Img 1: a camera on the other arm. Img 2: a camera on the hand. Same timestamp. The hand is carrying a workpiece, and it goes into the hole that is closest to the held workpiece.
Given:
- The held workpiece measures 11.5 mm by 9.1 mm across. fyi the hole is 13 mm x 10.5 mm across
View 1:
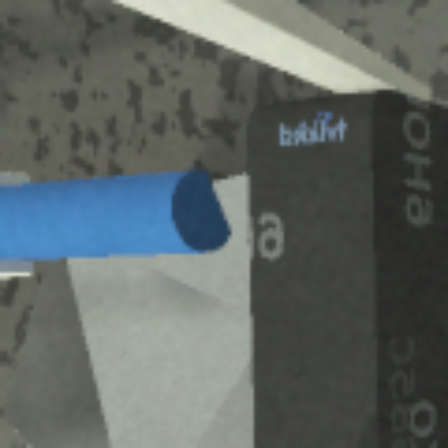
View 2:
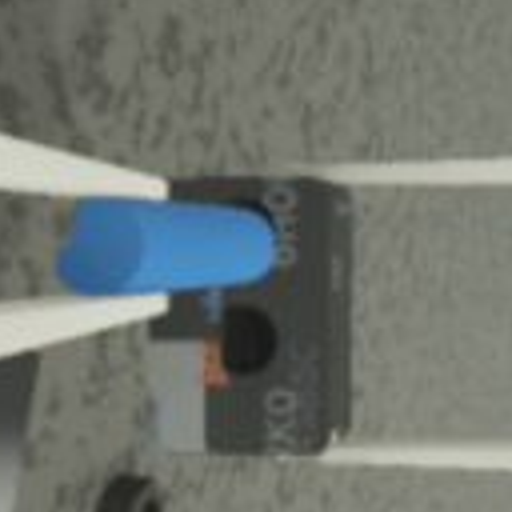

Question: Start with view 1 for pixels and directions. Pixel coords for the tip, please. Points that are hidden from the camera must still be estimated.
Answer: x=204, y=211
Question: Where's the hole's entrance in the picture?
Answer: x=331, y=192
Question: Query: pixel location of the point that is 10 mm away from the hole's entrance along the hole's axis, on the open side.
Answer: x=273, y=196
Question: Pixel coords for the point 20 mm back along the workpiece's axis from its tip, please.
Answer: x=100, y=217
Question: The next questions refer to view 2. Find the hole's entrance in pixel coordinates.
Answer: x=242, y=234
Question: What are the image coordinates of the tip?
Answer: x=240, y=246
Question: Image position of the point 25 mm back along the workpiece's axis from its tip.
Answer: x=184, y=245
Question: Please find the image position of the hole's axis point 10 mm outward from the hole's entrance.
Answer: x=223, y=233
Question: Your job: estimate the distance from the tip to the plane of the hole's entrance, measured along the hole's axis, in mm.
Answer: 17.6
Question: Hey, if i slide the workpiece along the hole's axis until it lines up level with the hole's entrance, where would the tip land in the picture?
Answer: x=270, y=246
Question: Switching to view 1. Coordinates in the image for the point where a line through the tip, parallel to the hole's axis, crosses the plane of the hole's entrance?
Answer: x=305, y=205
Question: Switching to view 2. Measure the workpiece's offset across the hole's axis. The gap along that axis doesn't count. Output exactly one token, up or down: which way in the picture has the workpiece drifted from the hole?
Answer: down
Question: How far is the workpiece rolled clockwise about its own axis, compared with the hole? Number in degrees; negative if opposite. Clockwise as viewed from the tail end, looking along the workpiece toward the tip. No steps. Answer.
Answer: +27
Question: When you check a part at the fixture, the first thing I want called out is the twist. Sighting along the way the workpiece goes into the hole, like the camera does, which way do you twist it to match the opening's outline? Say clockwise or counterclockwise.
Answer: counterclockwise
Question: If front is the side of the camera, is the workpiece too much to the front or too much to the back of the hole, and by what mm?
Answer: Too much to the front, 5.3 mm.
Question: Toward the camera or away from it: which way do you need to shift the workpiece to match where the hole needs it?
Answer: Away
